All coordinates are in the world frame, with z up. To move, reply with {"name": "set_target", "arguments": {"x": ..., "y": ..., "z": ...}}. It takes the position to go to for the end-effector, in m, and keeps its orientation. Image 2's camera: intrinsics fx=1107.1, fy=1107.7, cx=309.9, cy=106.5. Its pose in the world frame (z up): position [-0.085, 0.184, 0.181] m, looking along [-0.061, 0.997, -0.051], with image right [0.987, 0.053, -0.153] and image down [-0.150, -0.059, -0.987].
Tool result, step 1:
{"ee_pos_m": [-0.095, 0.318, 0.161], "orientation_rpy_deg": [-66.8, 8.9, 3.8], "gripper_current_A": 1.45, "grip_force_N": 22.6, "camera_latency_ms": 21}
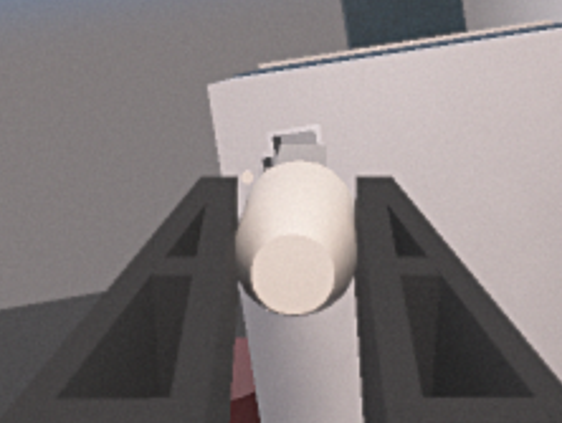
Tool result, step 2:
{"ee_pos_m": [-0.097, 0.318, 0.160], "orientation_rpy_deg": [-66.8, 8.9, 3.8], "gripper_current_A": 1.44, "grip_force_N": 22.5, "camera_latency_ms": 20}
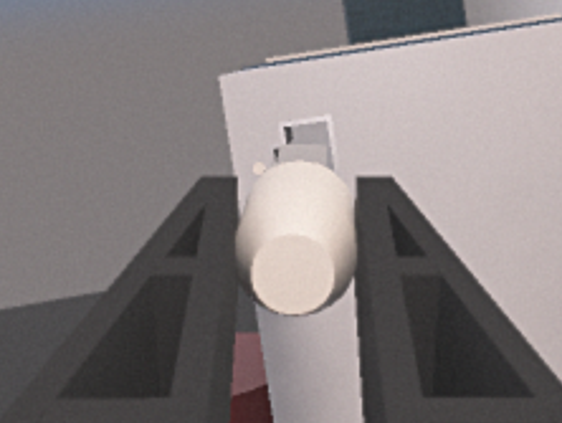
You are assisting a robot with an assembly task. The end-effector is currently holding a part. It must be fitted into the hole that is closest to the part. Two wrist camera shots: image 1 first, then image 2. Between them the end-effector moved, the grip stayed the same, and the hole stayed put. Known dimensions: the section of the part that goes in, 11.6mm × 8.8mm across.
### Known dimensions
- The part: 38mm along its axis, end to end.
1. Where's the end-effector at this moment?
[-0.097, 0.318, 0.160]
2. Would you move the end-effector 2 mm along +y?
{"name": "set_target", "arguments": {"x": -0.097, "y": 0.320, "z": 0.160}}
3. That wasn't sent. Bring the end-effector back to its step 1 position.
{"name": "set_target", "arguments": {"x": -0.095, "y": 0.318, "z": 0.161}}
